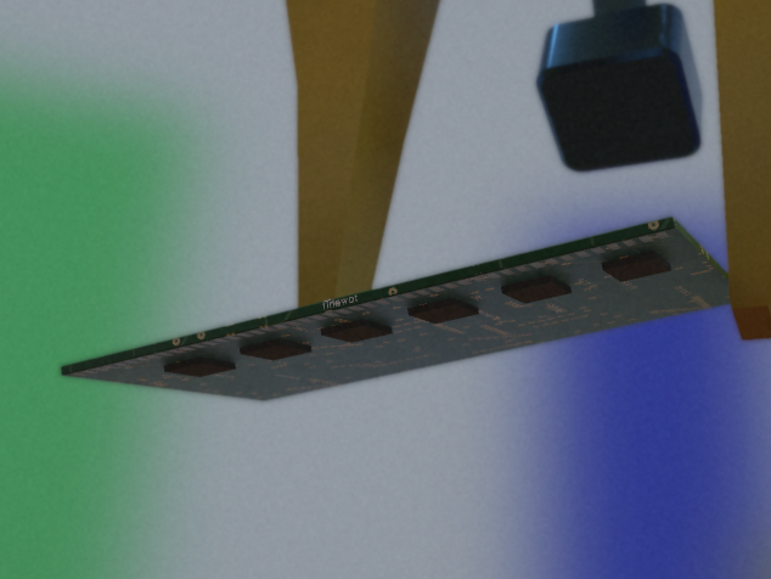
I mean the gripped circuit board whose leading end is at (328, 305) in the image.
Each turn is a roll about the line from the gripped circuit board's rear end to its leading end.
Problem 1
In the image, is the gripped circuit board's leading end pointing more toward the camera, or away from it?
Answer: toward

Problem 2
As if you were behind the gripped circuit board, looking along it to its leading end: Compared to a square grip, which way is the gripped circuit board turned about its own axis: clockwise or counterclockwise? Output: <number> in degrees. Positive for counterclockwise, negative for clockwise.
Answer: -7

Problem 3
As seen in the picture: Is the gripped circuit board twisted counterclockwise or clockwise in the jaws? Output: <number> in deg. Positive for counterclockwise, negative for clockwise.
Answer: 7

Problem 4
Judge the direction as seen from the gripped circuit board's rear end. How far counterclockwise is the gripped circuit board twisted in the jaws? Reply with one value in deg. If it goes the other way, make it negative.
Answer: -7

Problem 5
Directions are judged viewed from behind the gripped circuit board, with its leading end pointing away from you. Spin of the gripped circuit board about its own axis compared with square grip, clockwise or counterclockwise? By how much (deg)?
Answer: clockwise, 7 deg
